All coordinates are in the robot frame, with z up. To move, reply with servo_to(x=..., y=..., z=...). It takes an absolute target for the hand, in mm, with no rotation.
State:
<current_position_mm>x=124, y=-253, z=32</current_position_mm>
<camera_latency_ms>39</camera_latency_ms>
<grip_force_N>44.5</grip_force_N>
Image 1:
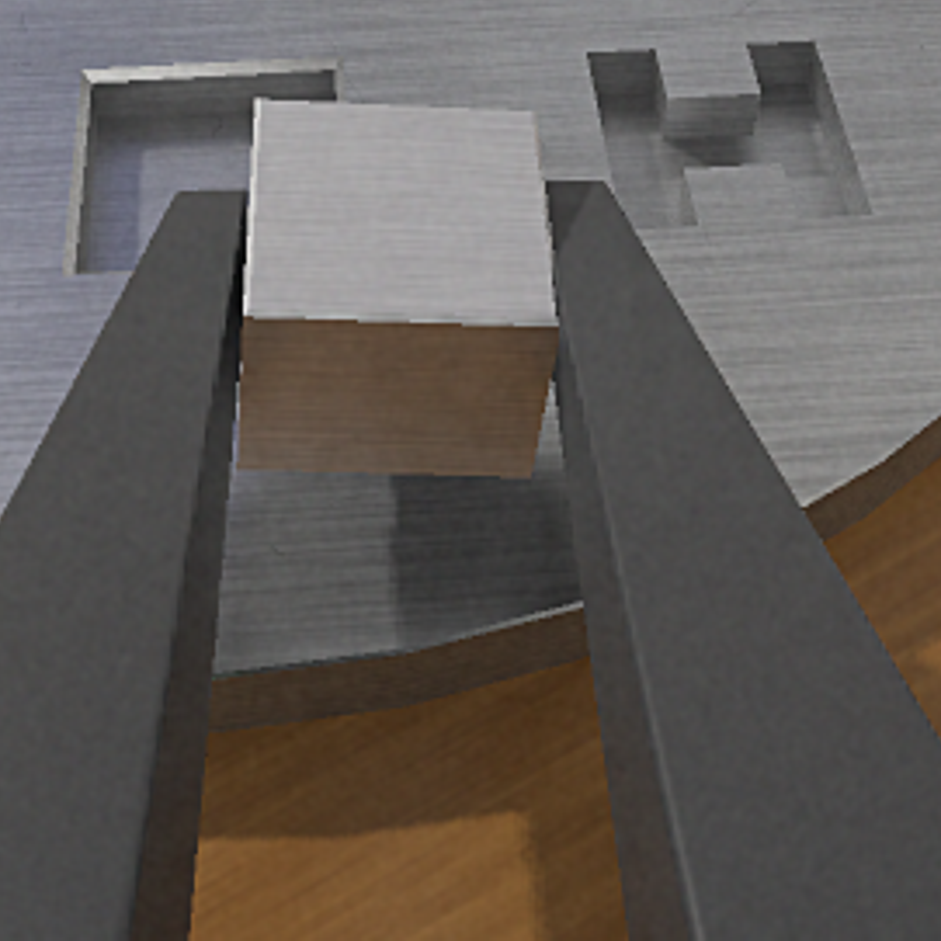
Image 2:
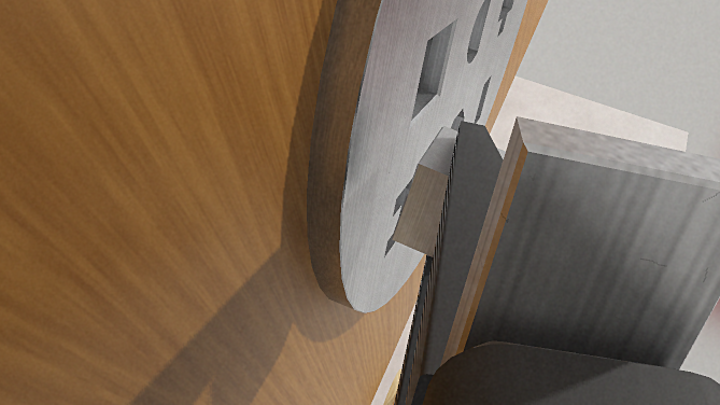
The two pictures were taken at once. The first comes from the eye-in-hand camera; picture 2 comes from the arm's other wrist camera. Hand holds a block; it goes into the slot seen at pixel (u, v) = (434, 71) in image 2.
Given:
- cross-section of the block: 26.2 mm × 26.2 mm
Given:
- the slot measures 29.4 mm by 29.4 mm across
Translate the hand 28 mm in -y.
servo_to(x=124, y=-281, z=32)
